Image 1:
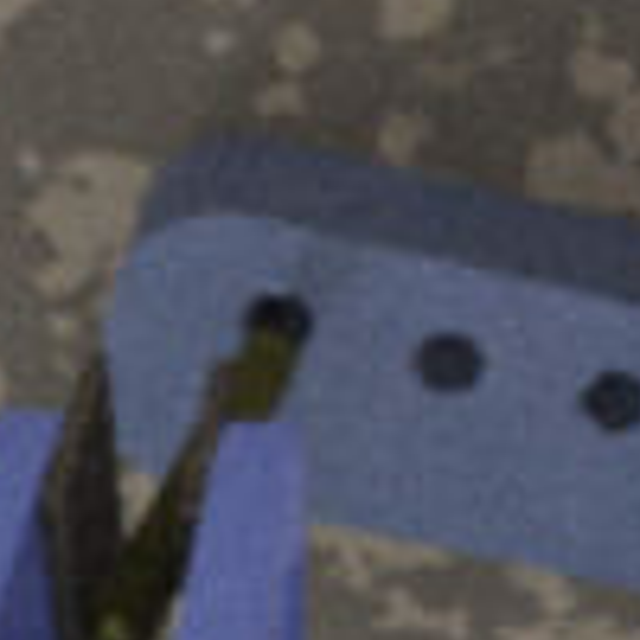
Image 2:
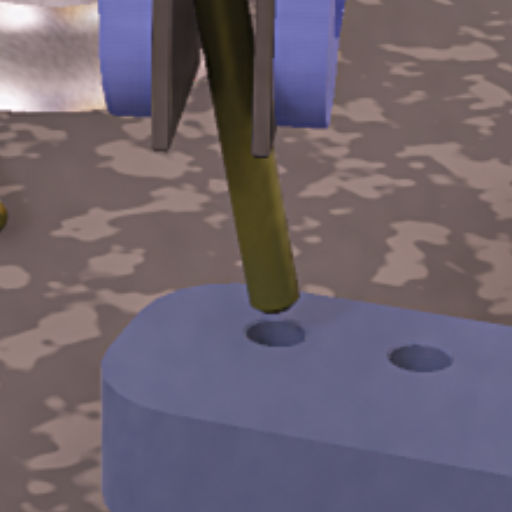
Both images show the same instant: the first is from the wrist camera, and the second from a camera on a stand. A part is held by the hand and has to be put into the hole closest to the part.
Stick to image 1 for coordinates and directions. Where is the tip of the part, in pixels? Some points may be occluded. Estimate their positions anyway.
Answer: [273, 350]

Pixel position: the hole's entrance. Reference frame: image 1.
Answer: [278, 326]

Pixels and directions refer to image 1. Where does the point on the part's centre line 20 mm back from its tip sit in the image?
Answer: [190, 500]

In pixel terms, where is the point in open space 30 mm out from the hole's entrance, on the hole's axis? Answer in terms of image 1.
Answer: [234, 567]

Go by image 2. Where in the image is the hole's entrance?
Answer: [276, 331]

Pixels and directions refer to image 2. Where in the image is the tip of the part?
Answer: [276, 306]

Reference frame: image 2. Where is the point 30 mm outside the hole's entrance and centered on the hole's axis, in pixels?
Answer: [288, 32]

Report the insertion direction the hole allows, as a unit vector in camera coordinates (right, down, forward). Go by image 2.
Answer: [-0.05, 0.90, 0.44]

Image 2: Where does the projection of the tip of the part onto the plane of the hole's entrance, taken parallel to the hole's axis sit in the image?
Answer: [275, 333]

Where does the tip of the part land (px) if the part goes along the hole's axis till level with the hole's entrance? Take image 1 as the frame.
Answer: [277, 330]

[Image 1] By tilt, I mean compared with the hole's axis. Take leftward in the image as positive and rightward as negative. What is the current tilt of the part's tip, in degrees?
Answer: -11°

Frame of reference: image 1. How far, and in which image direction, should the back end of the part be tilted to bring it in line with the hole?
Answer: 11° to the right
